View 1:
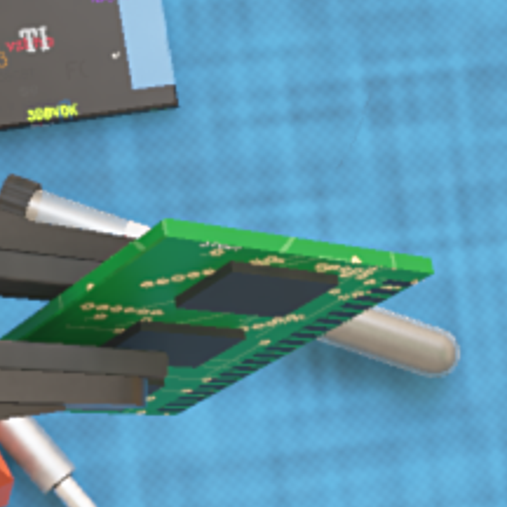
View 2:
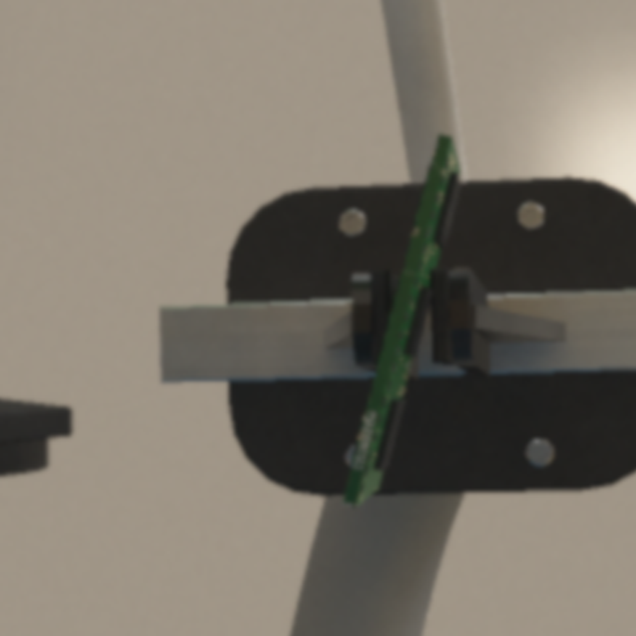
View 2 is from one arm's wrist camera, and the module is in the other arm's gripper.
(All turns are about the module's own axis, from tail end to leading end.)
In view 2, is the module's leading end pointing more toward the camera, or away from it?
toward
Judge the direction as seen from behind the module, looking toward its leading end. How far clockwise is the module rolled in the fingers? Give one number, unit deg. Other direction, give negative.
-16
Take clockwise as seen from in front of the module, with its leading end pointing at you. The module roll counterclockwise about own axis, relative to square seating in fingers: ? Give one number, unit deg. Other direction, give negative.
-16
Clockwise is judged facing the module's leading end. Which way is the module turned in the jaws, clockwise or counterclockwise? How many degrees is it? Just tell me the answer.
16° clockwise
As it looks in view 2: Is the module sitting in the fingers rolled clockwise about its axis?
yes
